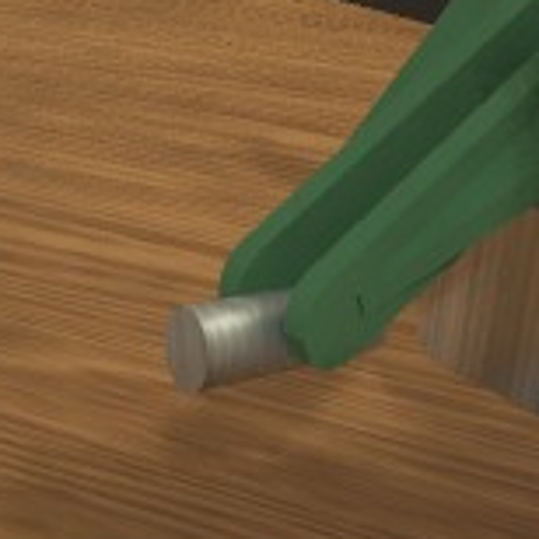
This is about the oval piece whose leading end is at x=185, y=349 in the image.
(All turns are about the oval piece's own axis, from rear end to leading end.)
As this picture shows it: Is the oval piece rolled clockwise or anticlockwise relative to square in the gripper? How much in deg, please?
19° anticlockwise
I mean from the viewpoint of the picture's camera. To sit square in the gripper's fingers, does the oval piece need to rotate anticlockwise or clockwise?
Clockwise
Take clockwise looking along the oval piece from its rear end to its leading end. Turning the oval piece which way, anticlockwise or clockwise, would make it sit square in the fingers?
Anticlockwise
